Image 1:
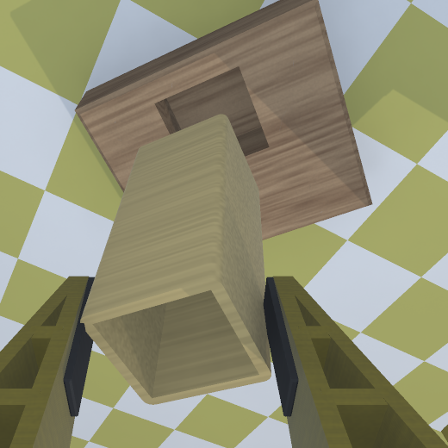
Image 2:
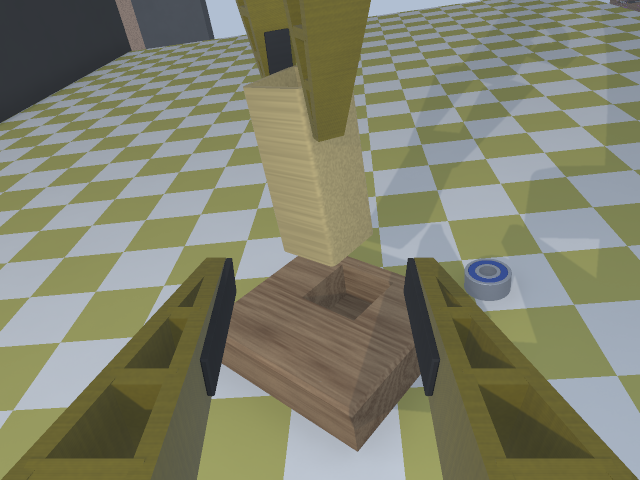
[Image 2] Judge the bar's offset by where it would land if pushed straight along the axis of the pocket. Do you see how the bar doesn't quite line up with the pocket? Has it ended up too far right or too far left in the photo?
It's ended up too far left.

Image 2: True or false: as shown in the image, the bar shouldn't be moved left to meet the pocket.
True

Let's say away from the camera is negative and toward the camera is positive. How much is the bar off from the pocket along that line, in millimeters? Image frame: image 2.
-2 mm

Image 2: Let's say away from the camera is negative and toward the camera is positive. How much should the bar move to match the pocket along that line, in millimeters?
+2 mm

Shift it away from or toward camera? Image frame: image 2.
Toward

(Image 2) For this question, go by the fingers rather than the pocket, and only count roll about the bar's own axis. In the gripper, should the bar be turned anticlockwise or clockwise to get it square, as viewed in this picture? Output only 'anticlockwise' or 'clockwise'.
clockwise

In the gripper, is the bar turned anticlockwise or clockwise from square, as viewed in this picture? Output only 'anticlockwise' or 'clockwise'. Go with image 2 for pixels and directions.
anticlockwise

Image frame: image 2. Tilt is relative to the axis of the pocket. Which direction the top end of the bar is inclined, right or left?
It is inclined to the left.

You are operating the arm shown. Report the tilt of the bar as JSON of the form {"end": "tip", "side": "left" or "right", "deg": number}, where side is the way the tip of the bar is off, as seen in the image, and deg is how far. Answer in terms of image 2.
{"end": "tip", "side": "right", "deg": 2}

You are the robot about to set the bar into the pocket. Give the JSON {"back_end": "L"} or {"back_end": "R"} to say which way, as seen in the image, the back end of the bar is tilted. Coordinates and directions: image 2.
{"back_end": "L"}
